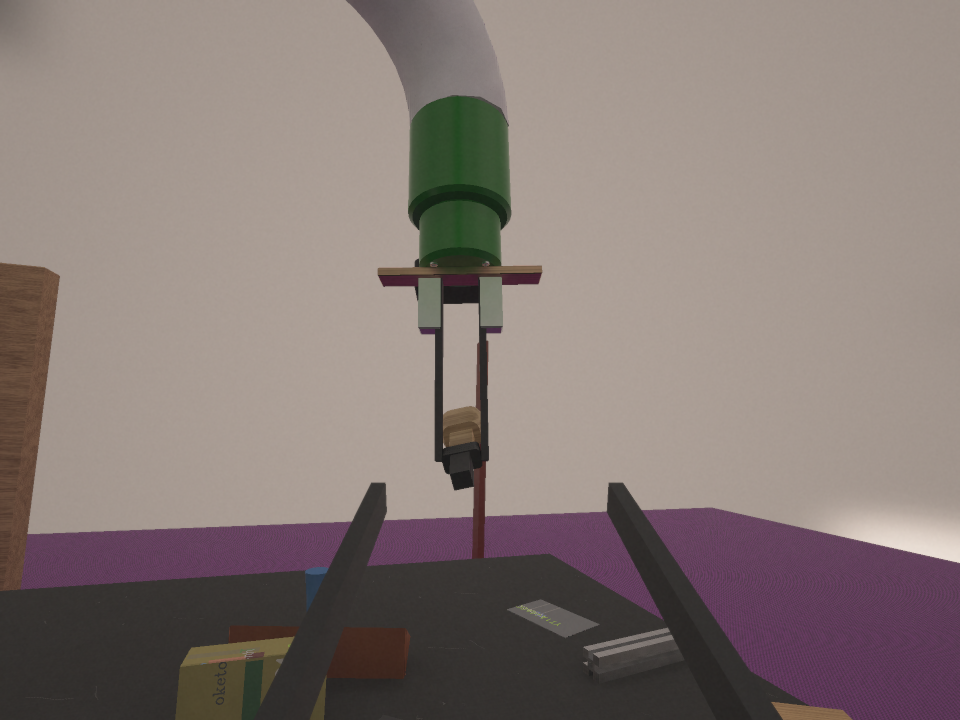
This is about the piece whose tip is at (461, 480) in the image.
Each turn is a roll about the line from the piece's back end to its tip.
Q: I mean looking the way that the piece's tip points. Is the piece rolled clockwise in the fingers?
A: yes

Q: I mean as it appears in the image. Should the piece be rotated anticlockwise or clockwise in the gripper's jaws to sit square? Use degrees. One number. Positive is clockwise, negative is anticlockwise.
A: 12
